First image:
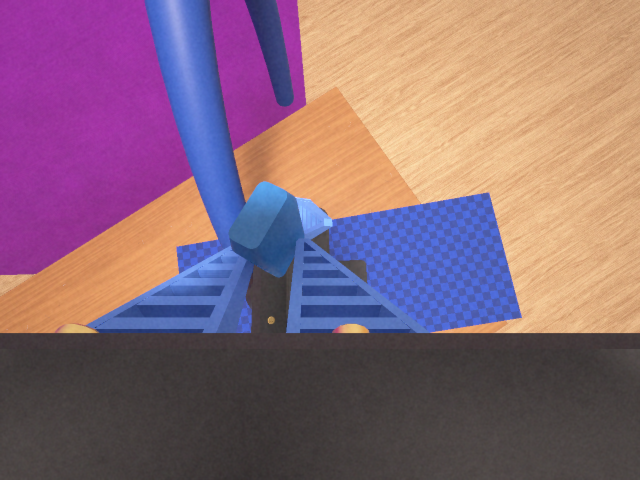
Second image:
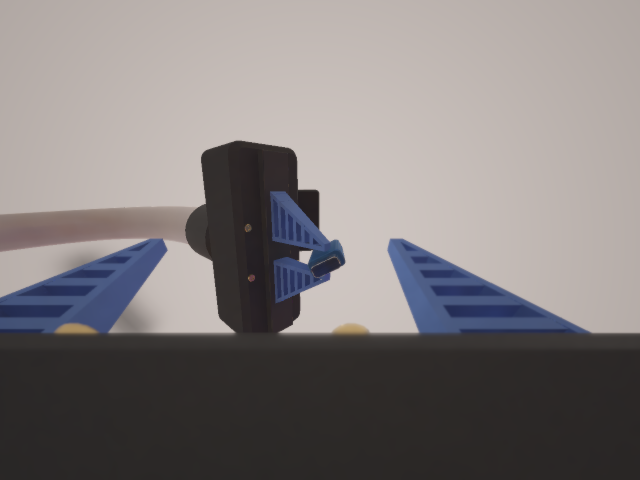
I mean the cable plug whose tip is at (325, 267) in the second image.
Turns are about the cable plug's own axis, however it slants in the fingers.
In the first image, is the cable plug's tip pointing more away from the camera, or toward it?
Away

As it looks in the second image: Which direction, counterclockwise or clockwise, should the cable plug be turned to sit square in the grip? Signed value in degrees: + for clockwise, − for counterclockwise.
27.3
